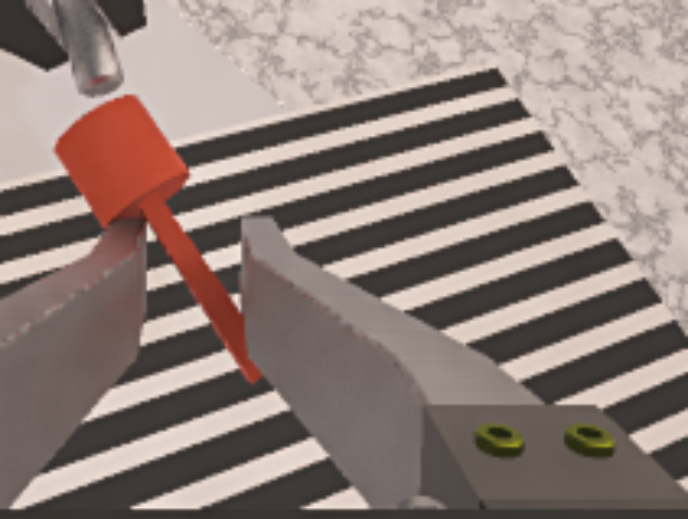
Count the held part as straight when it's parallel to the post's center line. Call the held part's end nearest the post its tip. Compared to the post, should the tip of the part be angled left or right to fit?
Right.
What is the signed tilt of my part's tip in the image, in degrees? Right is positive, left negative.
-16°
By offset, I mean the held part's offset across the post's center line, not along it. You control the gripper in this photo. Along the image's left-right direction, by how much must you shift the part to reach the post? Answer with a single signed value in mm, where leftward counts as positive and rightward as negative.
-3.5 mm
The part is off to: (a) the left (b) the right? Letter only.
a
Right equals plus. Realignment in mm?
3.5 mm
